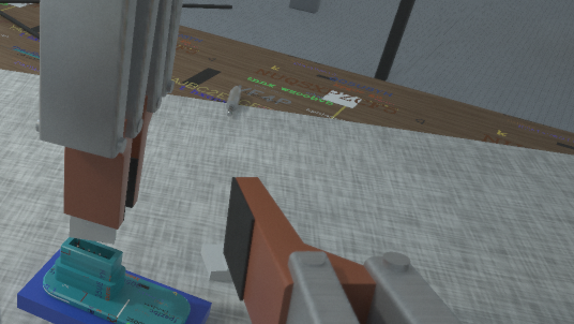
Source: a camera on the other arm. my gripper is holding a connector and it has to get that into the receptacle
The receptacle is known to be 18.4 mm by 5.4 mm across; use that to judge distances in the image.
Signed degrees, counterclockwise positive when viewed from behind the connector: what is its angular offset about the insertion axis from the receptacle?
+18
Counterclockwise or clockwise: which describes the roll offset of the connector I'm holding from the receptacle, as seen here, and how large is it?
Counterclockwise, 18°.
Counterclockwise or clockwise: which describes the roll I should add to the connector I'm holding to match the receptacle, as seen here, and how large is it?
Clockwise, 18°.
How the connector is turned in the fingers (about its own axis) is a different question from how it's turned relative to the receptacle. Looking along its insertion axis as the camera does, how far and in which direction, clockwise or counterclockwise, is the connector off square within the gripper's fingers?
It's 13° counterclockwise off square in the fingers.
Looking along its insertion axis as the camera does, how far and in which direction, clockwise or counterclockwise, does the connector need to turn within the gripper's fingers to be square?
It needs to turn 13° clockwise in the fingers.
